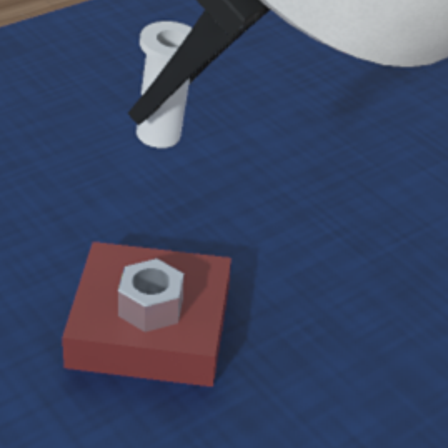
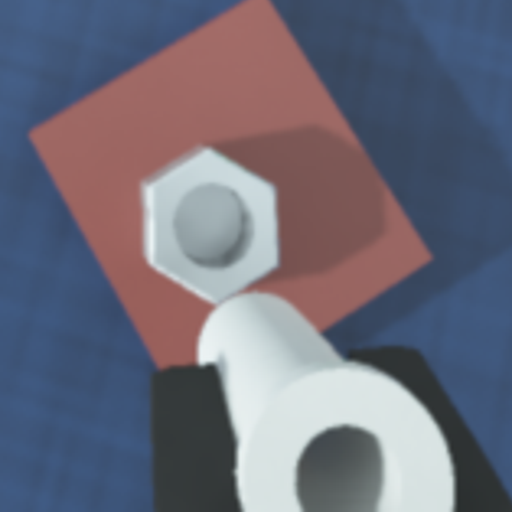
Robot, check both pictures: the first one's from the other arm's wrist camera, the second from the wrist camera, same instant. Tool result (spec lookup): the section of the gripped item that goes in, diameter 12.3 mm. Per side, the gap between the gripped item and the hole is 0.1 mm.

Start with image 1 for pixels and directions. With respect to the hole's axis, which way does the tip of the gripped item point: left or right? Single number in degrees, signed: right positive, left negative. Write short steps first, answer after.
Tip at x=158, y=133
30 mm back along its center line: x=171, y=43
If it were straight, that would be at x=159, y=40
The difference has a component of 11.8 px right
At about 3.82 px/mm, that's 11.8 / 3.82 = 3.1 mm
Its rear end leans asin(3.1 / 30) = 6° that way, so its tip points left
Answer: -6

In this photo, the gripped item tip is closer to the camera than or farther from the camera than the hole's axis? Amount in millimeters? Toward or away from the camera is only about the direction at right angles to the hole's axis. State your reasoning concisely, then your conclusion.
Tip at x=158, y=133, hole at x=151, y=281
Gap along the axis ≈ 64.2 mm
Pushed straight in, it lands at x=156, y=297
Its miss has a component of 16.6 px closer to the camera
Scale that way ≈ 2.16 px/mm
Offset = 16.6 / 2.16 = 7.7 mm
Answer: 7.7 mm closer

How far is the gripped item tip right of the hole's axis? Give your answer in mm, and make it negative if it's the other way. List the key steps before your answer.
Tip at x=158, y=133, hole at x=151, y=281
Gap along the axis ≈ 64.2 mm
Pushed straight in, it lands at x=156, y=297
Its miss has a component of 5.1 px right
Scale that way ≈ 3.11 px/mm
Offset = 5.1 / 3.11 = 1.6 mm
Answer: 1.6
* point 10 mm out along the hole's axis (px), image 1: x=151, y=258
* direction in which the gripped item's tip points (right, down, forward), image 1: [-0.14, 0.74, 0.66]
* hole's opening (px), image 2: x=213, y=225
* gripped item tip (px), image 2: x=257, y=355
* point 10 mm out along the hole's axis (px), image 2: x=223, y=233
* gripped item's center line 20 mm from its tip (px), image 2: x=309, y=428
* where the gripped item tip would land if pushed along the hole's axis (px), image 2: x=183, y=268

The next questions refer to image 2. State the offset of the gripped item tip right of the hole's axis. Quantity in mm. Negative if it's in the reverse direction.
-5.0

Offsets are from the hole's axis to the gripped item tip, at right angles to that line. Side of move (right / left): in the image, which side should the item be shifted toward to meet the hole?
Right
